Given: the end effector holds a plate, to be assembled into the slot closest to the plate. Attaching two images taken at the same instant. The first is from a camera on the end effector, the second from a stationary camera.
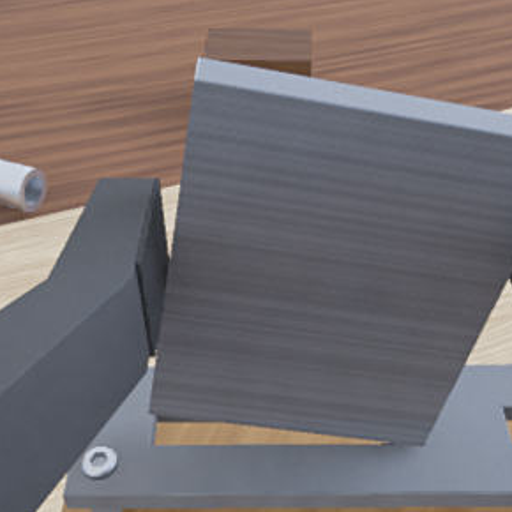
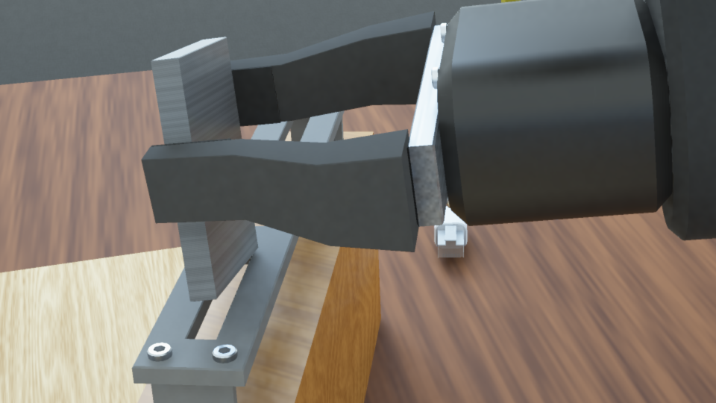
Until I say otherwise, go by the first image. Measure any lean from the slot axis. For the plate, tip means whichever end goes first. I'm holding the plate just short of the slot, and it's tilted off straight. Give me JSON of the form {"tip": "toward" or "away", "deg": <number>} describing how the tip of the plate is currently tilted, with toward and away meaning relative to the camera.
{"tip": "toward", "deg": 7}

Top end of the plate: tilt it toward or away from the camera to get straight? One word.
toward

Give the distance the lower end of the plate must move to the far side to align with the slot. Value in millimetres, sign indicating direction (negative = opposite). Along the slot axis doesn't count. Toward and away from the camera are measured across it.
1.6
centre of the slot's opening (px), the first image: (286,425)
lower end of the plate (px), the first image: (288,416)
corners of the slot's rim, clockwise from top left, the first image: (154,408), (417,406), (424,442), (149,444)
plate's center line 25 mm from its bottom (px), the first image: (322,307)
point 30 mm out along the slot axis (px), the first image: (287,311)
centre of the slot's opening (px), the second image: (222,291)
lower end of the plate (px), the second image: (226,273)
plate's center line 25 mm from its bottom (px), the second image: (211,179)
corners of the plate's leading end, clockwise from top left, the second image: (235,250), (258,248), (217,299), (190,302)
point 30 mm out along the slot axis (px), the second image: (211,186)
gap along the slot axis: 5.2 mm
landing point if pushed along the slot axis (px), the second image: (228,290)
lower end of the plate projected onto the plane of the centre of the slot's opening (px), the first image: (287,433)

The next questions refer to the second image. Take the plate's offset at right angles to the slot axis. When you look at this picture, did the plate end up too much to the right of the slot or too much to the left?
right

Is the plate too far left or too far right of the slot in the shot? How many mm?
Right, 1.7 mm
